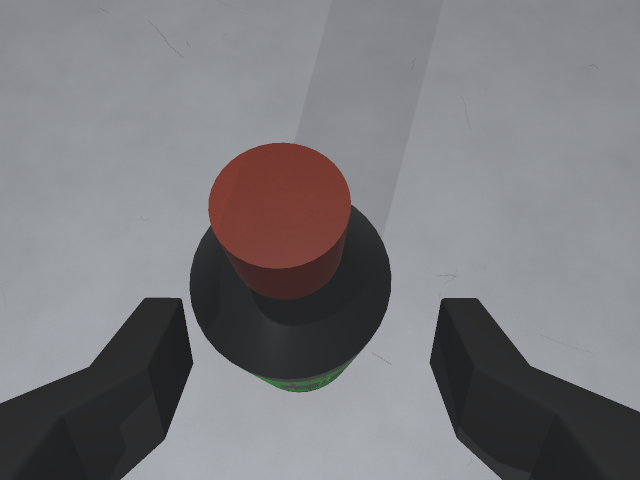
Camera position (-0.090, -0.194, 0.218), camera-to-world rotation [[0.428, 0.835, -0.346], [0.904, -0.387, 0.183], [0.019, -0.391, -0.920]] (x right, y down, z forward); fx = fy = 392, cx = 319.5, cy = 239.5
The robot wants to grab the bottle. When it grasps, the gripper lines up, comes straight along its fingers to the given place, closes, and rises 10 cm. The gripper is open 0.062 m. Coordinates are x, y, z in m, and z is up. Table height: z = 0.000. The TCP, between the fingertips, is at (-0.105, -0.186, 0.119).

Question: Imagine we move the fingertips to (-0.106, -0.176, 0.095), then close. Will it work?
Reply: No

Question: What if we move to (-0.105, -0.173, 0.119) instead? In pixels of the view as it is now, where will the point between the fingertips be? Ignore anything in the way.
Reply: (359, 310)

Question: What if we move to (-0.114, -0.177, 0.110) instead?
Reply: (328, 295)

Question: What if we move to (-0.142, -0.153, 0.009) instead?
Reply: (337, 281)

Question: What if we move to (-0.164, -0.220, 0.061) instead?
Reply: (181, 262)

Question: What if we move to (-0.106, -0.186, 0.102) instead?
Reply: (311, 340)

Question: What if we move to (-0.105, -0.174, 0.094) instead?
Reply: (348, 329)

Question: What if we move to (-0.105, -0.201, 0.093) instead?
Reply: (267, 368)

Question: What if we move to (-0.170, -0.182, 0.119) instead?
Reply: (237, 134)
